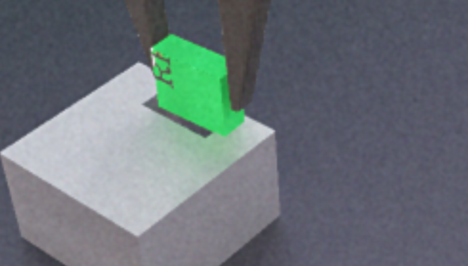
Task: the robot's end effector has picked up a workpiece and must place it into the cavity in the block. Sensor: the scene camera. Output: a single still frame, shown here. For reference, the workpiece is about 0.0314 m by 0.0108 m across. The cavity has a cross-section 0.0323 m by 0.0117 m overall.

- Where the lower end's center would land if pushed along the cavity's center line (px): (201, 114)
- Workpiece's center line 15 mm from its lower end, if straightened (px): (197, 80)
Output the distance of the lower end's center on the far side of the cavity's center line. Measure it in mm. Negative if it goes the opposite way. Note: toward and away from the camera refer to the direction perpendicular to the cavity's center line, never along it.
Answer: -1.9
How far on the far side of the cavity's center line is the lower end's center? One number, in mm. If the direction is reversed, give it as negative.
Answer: -1.9
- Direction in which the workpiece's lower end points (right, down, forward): [0.02, 0.76, 0.65]
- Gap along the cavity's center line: 0.2 mm
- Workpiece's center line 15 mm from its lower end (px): (197, 80)
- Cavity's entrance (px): (183, 113)
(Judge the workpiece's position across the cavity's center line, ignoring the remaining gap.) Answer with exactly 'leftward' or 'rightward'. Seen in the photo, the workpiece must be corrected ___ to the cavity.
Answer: leftward
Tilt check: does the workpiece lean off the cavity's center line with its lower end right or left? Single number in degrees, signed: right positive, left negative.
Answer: 0
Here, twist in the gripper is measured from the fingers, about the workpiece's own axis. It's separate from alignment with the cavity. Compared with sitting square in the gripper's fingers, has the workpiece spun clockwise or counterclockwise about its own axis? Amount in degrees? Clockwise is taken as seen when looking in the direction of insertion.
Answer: 0°
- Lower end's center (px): (201, 114)
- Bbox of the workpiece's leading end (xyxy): [159, 91, 244, 137]
